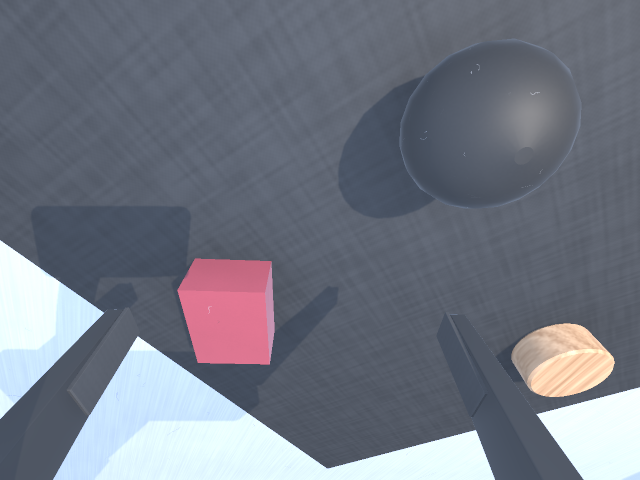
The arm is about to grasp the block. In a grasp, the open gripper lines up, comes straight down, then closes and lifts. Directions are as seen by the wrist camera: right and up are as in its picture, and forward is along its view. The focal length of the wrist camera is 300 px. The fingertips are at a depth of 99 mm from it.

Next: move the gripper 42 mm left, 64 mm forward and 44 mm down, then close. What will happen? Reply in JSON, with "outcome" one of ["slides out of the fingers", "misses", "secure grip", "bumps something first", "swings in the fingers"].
{"outcome": "misses"}

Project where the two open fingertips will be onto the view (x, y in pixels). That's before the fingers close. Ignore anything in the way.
(131, 369) and (318, 371)

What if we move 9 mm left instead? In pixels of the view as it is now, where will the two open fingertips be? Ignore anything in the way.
(107, 319) and (413, 323)

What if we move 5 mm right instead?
(151, 319) and (456, 323)
